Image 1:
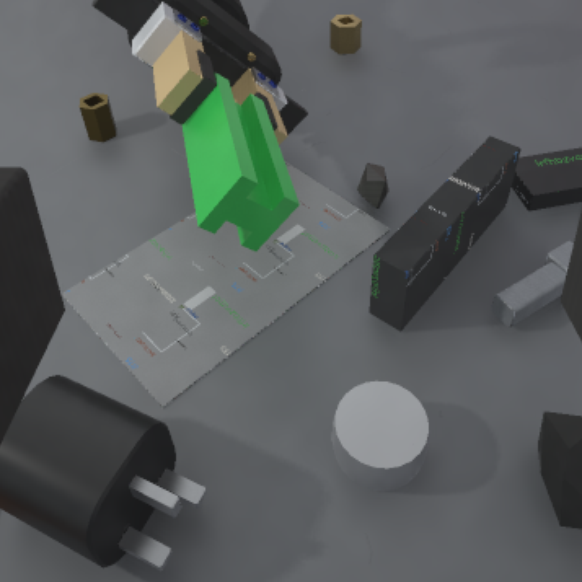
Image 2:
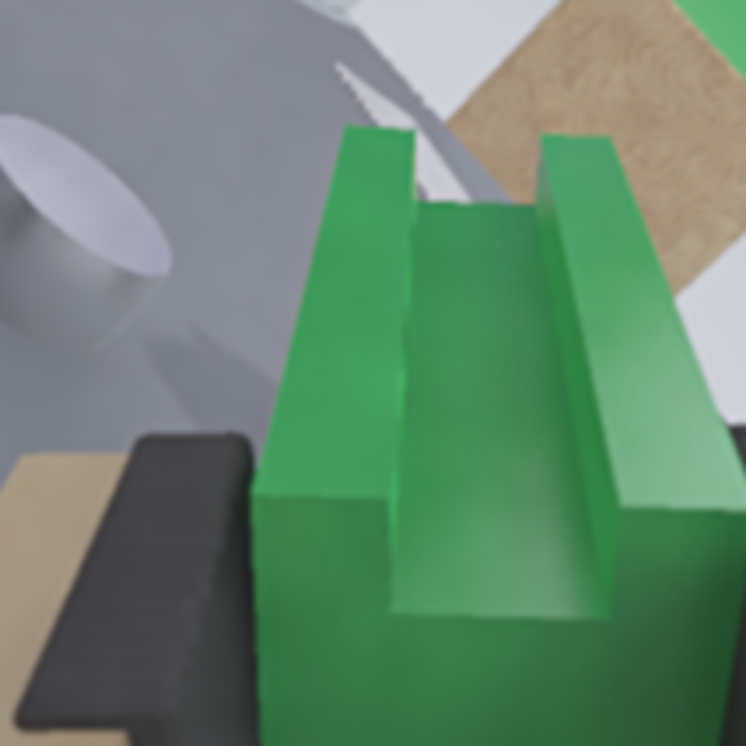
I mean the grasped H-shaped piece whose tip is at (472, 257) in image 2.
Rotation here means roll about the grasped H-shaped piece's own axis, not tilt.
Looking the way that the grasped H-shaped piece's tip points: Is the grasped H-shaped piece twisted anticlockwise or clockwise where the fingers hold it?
Clockwise
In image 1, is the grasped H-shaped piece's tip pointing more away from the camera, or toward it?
Toward
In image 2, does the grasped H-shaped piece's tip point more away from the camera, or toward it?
Away
